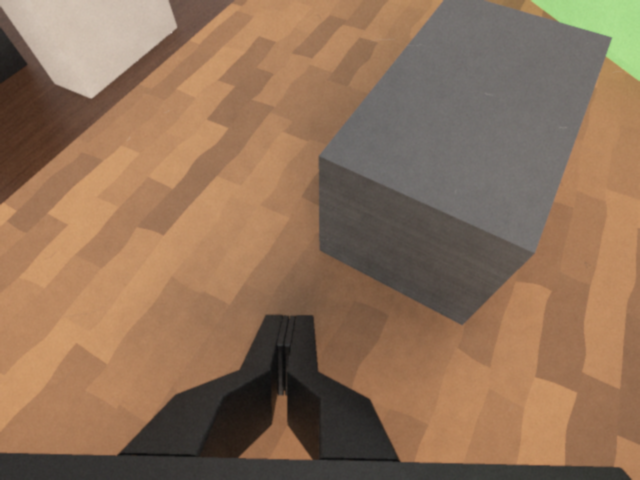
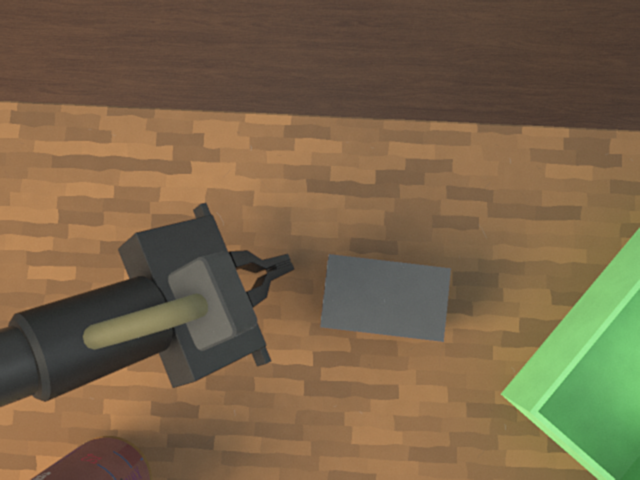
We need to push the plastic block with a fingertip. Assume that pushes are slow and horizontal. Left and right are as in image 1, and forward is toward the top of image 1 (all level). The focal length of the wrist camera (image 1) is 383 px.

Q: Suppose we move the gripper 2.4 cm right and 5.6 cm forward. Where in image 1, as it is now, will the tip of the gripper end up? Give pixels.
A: (358, 190)

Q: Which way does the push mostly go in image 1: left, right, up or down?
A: up

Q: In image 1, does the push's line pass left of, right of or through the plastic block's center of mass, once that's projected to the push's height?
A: Left of it

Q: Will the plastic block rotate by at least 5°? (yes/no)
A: yes
